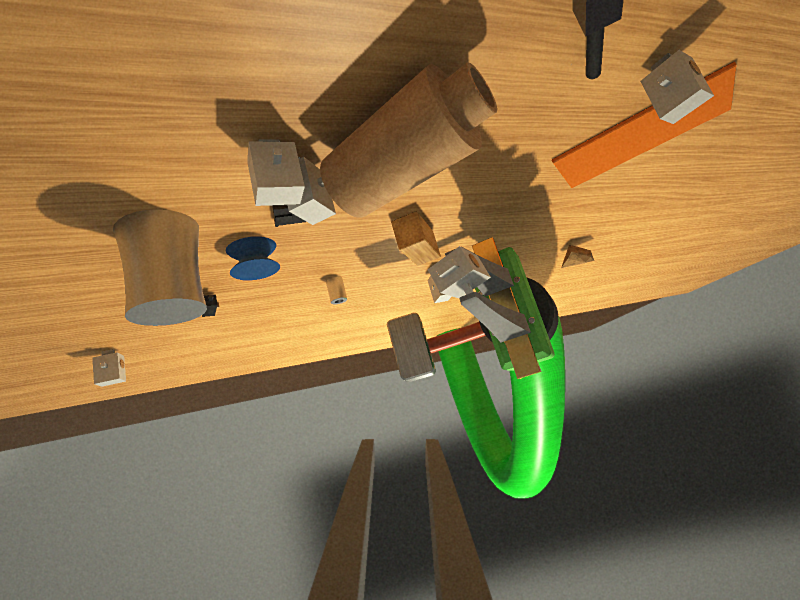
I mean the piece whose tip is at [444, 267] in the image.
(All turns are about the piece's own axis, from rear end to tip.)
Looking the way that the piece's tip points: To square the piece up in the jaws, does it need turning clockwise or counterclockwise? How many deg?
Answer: counterclockwise, 12 degrees
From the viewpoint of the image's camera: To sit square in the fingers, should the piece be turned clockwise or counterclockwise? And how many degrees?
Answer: clockwise, 12 degrees
